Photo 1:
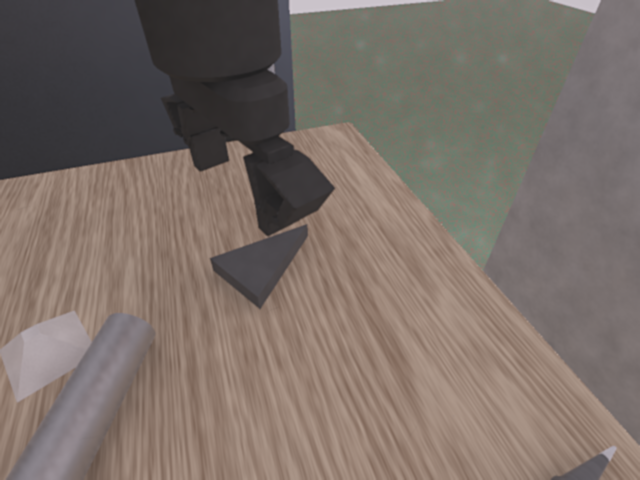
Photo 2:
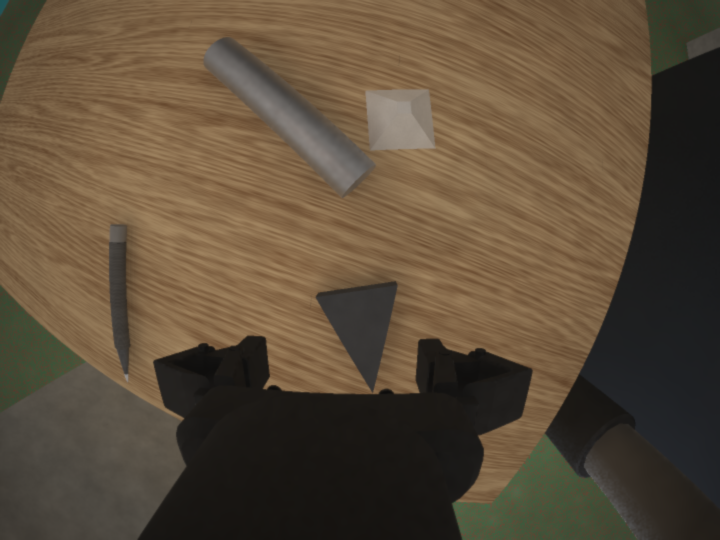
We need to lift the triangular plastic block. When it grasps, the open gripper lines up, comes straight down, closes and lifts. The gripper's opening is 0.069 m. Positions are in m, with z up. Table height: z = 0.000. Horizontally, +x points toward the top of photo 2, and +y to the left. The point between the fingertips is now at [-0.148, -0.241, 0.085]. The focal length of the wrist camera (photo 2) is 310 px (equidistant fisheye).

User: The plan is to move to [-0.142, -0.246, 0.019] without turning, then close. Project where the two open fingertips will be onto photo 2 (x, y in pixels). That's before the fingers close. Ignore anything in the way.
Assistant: [303, 308] and [408, 309]

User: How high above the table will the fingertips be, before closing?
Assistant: 0.019 m

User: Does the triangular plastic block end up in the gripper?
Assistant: No

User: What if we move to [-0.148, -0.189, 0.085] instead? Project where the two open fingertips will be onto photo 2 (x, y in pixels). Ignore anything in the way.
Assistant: [177, 349] and [304, 360]

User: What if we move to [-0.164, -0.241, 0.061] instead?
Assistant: [283, 364] and [408, 367]

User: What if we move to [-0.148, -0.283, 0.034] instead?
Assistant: [360, 325] and [469, 323]

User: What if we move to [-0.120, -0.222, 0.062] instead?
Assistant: [243, 288] and [375, 289]

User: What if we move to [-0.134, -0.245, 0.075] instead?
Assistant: [279, 322] and [423, 324]

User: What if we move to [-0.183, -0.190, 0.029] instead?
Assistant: [228, 364] and [324, 371]

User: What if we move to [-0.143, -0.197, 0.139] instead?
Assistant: [121, 389] and [298, 419]
